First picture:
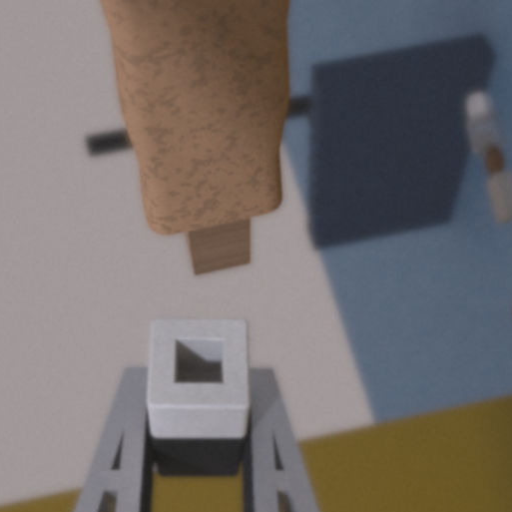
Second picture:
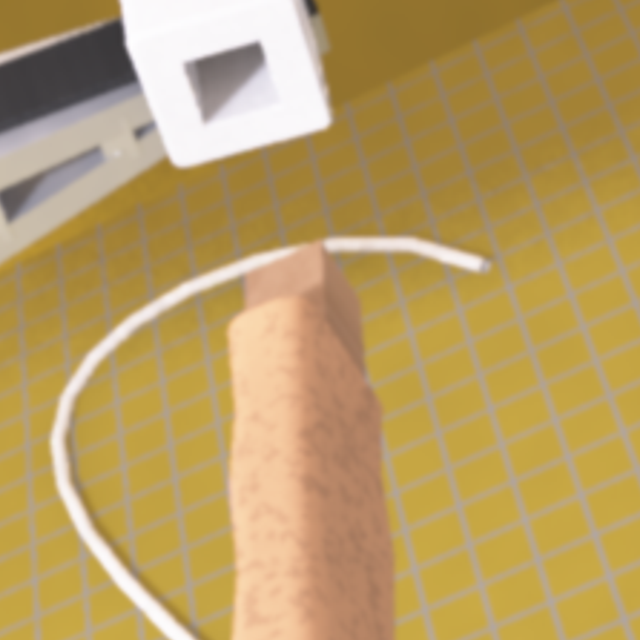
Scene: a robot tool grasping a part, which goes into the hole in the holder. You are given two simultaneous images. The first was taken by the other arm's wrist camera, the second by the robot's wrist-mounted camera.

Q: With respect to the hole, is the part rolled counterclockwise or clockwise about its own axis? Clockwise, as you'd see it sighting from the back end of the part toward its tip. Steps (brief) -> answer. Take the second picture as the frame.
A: Across its tip, its midline runs from (265, 300) to (340, 267)
Matched to the hole, that would run from (261, 293) to (344, 275)
So it's rolled about 13° counterclockwise
=> Counterclockwise
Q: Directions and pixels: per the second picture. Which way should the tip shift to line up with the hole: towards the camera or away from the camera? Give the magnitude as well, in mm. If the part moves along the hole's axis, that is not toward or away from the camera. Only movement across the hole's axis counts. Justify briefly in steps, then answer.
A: The second picture: tip at (302, 284), hole at (233, 84)
The first picture: tip at (216, 247), hole at (199, 360)
Let g be the gap along the axis, d the offset away from the second picture's camera, and s the offset to the right in the second picture
s ≈ 2.5 mm
In the second picture it looks 15.5 mm out along the axis: 0.59 g + 0.81 d - 0.01 s = 15.5
In the first picture it looks 1.7 mm across the axis (right is positive): 0.99 d + 0.12 s = 1.7
Solving: g = 24.4 mm, d = 1.4 mm
=> Towards, 1.4 mm
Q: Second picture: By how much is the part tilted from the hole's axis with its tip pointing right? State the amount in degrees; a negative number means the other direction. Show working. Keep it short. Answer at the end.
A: Tip at (302, 284)
30 mm back along its center line: (316, 565)
If it were straight, that would be at (360, 575)
The difference has a component of 41.9 px left
At about 14.96 px/mm, that's 41.9 / 14.96 = 2.8 mm
Its back end leans asin(2.8 / 30) = 5° that way, so its tip points right
=> 5
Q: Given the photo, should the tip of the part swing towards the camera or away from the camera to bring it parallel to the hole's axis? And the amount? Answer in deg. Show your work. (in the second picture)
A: Tip at (302, 284)
30 mm back along its center line: (316, 565)
If it were straight, that would be at (360, 575)
The difference has a component of 16.1 px towards the camera
At about 9.87 px/mm, that's 16.1 / 9.87 = 1.6 mm
Its back end leans asin(1.6 / 30) = 3° that way, so its tip points away from the camera
=> Towards, 3°
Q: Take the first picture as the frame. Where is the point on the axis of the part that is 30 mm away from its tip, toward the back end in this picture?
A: (201, 58)
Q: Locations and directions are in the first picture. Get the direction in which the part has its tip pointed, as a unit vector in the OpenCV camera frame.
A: [0.01, 0.45, 0.89]
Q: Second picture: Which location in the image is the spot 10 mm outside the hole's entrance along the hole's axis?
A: (246, 158)
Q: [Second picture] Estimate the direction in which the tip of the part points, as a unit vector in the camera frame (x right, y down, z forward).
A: [-0.07, -0.72, 0.69]
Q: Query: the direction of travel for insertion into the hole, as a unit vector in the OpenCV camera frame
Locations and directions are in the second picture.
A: [-0.16, -0.74, 0.65]
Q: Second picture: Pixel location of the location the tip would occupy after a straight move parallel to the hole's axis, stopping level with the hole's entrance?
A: (265, 93)
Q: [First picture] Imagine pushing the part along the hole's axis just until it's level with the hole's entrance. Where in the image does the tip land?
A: (211, 345)
